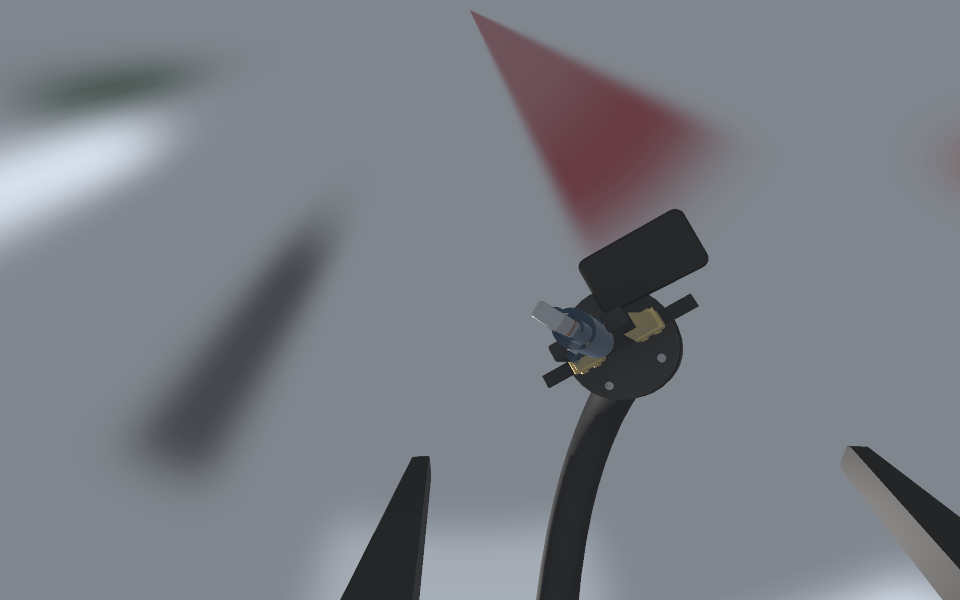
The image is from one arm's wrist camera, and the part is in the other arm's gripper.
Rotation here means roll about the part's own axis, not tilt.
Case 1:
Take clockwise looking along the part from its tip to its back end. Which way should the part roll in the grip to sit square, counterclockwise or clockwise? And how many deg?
Clockwise, 28°
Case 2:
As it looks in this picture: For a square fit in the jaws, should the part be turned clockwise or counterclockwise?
Clockwise
